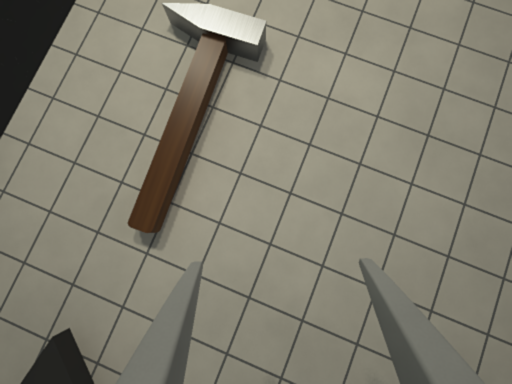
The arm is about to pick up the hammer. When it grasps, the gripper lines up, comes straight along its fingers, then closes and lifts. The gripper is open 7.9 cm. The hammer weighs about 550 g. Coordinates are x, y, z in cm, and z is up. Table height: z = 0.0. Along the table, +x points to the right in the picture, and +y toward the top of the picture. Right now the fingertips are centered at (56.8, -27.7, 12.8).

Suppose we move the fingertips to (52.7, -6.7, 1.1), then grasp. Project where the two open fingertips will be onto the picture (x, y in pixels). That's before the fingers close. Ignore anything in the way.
(192, 42) and (267, 40)

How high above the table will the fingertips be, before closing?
1.1 cm

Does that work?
Yes.

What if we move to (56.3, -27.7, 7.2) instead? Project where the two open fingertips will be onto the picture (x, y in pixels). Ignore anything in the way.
(212, 252) and (322, 250)
